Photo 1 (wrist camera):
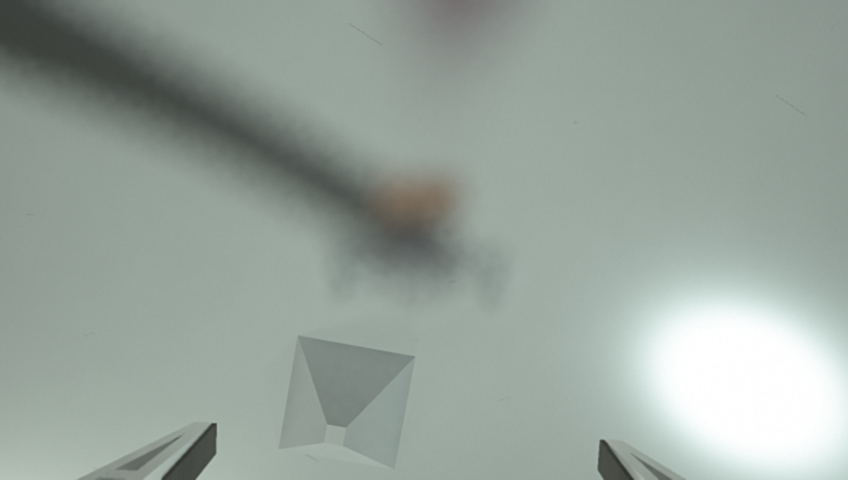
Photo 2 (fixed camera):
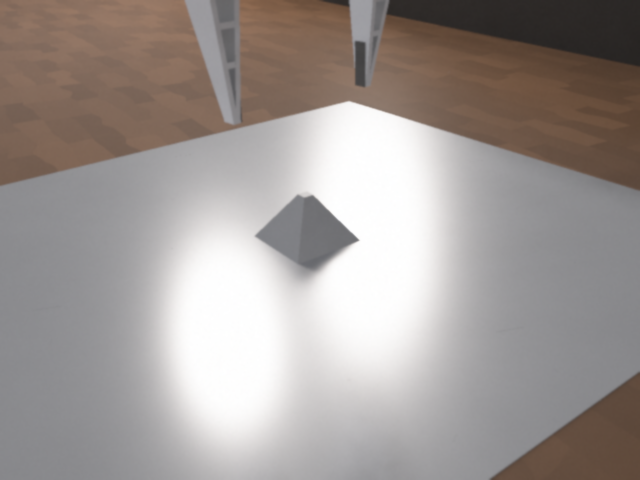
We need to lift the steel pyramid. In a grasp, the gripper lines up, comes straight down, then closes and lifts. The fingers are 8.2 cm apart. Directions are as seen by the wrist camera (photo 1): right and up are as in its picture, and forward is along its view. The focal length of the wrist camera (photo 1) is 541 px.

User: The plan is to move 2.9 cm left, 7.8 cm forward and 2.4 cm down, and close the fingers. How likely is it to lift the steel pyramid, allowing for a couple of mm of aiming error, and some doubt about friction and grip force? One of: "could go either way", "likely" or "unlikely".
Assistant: unlikely
